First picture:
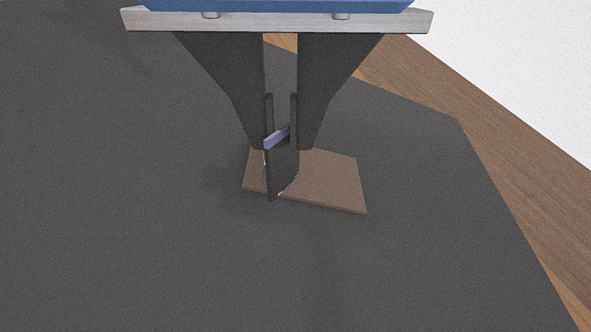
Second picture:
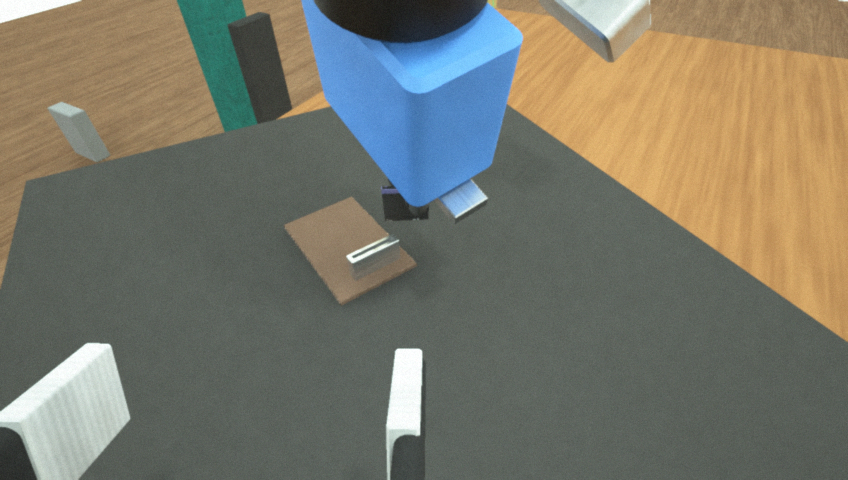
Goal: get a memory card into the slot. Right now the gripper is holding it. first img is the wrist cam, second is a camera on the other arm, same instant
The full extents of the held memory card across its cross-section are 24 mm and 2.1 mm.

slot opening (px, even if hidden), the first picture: [272, 147]
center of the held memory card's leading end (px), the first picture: [284, 187]
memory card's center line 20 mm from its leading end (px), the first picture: [283, 152]
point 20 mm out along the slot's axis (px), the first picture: [282, 119]
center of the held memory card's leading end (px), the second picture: [406, 218]
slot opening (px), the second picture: [372, 247]
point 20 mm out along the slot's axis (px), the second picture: [368, 218]
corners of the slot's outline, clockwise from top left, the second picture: [351, 256], [391, 236], [394, 239], [353, 258]
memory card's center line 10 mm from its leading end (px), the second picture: [406, 209]
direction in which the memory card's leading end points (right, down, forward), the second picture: [-0.02, 0.45, 0.89]
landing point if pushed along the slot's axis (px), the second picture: [406, 219]
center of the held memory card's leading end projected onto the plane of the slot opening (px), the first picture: [284, 188]

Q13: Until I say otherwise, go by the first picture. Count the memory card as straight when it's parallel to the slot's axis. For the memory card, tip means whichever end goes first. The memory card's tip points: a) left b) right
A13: b

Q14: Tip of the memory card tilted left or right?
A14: Right

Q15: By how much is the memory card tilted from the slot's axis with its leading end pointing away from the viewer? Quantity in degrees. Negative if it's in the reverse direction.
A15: -6

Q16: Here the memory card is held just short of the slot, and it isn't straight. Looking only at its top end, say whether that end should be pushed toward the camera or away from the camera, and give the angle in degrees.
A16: Toward the camera, 6°

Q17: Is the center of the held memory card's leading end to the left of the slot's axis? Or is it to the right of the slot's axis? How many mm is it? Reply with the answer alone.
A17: 13.2 mm right

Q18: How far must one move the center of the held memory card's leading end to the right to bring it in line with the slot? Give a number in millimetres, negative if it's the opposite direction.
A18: -13.2

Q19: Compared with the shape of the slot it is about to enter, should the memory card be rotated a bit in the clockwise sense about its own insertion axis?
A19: No

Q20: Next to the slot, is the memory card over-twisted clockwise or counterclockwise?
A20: clockwise

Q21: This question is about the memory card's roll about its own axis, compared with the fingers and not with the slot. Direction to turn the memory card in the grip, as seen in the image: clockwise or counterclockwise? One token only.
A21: counterclockwise

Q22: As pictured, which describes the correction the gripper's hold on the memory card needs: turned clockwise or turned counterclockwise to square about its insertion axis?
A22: It needs to be turned counterclockwise.

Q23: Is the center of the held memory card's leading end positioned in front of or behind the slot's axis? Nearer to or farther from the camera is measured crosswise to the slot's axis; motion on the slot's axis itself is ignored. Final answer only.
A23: in front

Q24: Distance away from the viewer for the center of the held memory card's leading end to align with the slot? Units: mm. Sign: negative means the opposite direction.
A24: 24.3
